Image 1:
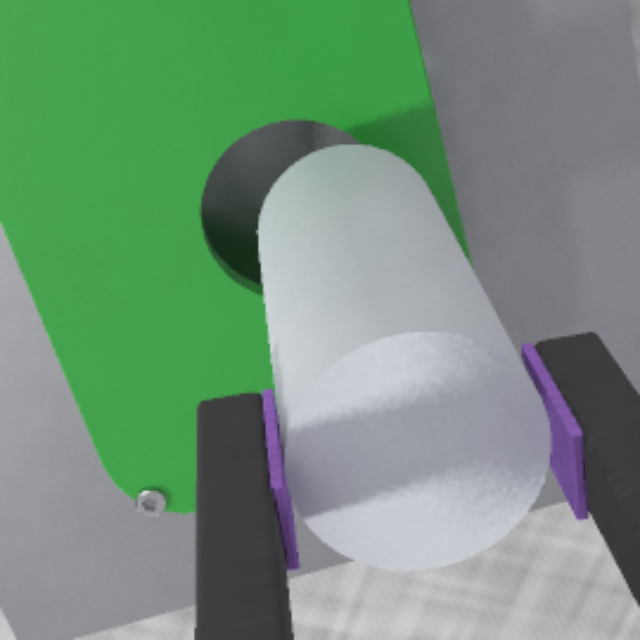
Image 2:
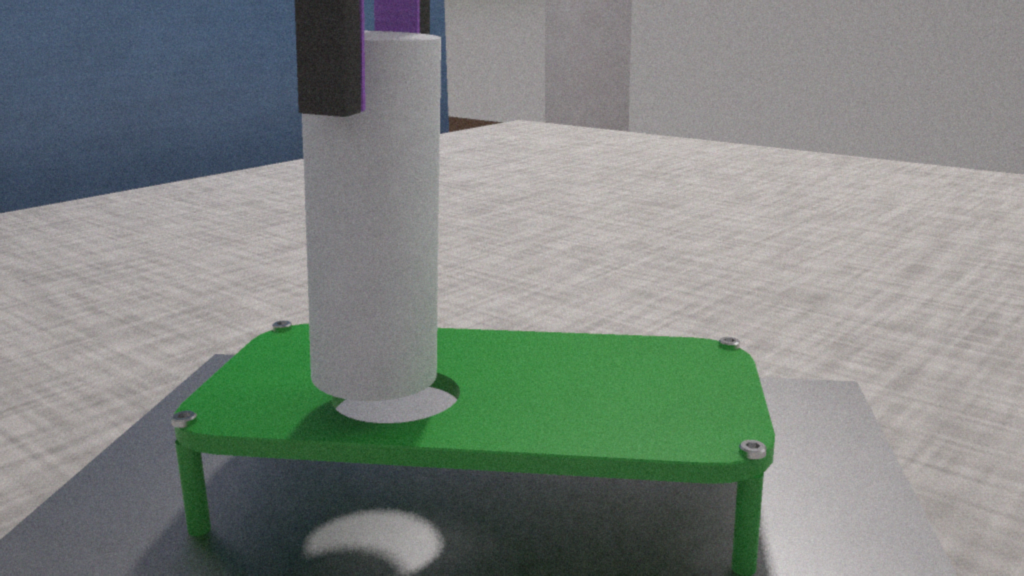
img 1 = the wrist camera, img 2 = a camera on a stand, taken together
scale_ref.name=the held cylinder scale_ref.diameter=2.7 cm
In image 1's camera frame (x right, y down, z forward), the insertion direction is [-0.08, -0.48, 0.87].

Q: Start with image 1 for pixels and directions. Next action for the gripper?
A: Tilt the held cylinder's tail end 3° away from the camera, pivoting on its tip. Move the held cylinder 7 mm left and 3 mm towards the camera. Then push it straight in.
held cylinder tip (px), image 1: [348, 234]
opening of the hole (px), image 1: [295, 213]
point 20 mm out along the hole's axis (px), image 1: [306, 262]
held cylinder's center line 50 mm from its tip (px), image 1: [391, 370]
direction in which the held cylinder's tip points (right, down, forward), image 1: [-0.06, -0.44, 0.90]
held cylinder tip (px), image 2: [374, 373]
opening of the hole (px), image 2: [396, 394]
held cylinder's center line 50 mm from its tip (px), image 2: [372, 145]
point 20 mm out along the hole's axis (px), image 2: [391, 311]
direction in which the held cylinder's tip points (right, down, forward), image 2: [-0.04, 0.95, 0.32]
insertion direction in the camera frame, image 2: [0.01, 0.95, 0.31]
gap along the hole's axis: 8 mm
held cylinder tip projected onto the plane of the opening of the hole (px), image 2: [376, 406]
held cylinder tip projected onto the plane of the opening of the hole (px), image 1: [343, 216]

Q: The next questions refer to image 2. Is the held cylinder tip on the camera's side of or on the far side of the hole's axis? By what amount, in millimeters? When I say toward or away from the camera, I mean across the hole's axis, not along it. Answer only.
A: camera's side, 6 mm

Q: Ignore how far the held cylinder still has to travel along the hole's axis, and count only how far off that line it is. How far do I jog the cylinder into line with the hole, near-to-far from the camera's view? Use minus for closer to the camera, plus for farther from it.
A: +6 mm
